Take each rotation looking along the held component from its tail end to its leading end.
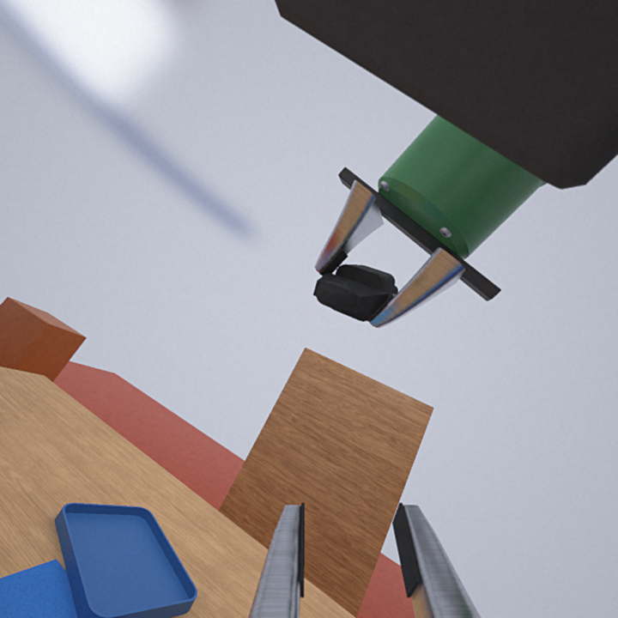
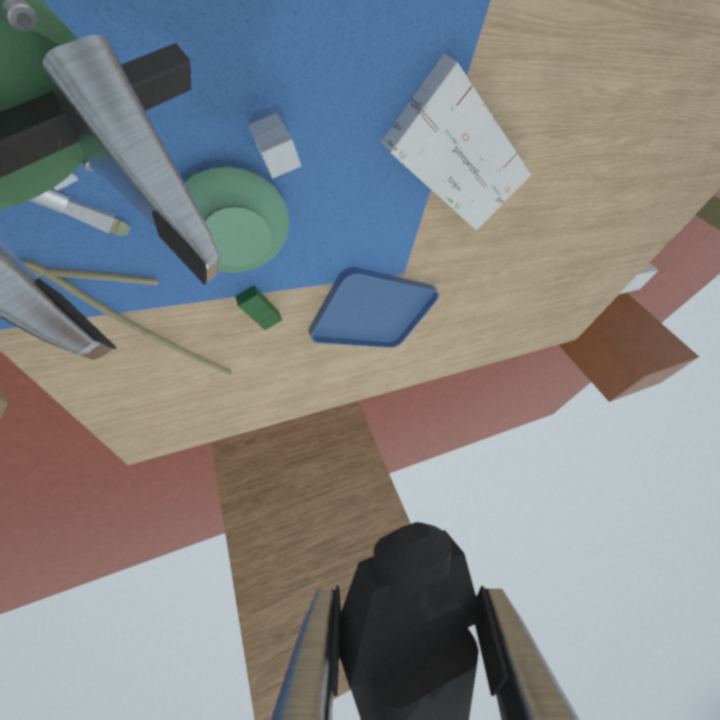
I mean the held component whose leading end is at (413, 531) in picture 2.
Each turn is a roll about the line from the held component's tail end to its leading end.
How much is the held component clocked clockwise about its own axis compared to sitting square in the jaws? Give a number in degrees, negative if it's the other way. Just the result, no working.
+23
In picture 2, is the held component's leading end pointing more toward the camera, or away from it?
toward
